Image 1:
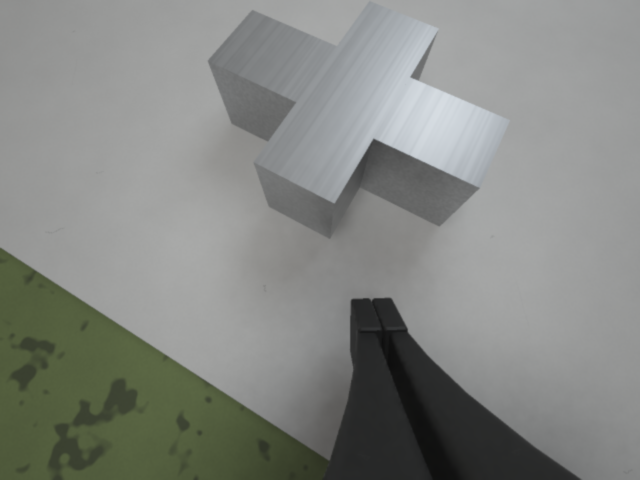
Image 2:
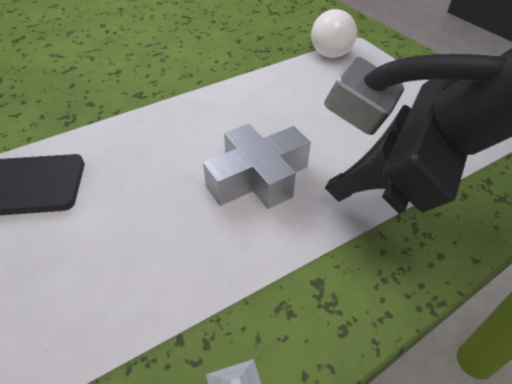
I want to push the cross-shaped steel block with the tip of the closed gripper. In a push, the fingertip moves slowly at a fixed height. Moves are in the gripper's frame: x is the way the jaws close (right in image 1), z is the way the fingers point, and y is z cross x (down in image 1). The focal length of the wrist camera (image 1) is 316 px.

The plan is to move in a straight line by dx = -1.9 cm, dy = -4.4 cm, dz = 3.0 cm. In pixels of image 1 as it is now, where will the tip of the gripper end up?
[305, 169]

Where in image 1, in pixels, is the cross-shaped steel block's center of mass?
[349, 122]

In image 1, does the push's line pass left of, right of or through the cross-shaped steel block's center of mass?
Left of it

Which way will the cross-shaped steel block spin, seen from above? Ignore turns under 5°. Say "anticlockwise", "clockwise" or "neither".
clockwise

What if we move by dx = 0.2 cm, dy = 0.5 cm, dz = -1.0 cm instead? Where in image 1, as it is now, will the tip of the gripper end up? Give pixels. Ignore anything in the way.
[383, 360]
